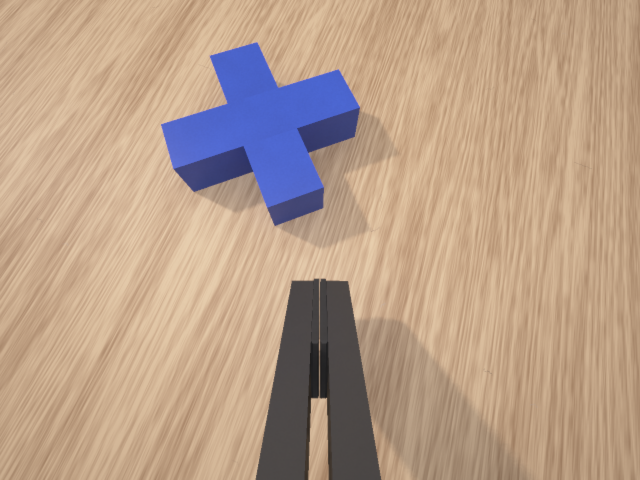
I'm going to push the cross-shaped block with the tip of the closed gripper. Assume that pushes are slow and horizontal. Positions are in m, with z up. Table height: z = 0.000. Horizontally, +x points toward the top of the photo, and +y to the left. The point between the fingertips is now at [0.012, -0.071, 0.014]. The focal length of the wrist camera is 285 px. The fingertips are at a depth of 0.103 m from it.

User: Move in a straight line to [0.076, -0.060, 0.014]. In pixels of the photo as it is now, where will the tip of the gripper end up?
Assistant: [294, 152]

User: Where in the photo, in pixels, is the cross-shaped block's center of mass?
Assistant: [265, 131]

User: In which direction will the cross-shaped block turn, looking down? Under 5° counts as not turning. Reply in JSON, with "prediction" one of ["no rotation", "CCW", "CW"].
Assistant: {"prediction": "CCW"}

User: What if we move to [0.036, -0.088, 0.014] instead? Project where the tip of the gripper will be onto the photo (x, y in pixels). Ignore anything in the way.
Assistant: [363, 240]
